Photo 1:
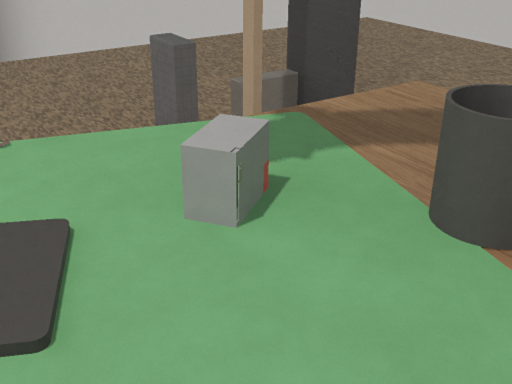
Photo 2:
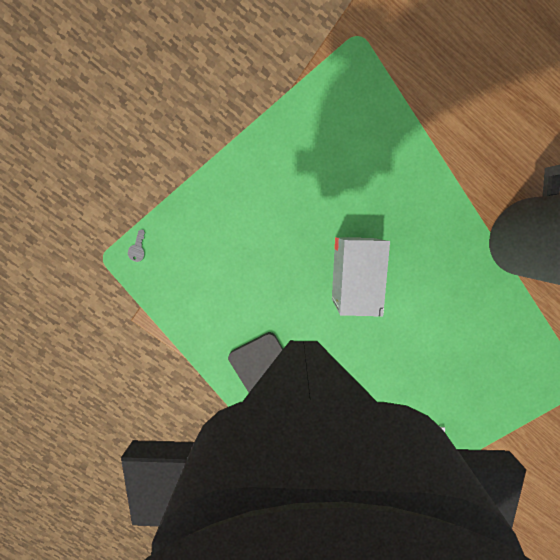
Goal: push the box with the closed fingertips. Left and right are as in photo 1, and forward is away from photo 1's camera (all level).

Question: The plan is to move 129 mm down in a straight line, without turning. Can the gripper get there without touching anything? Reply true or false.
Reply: true
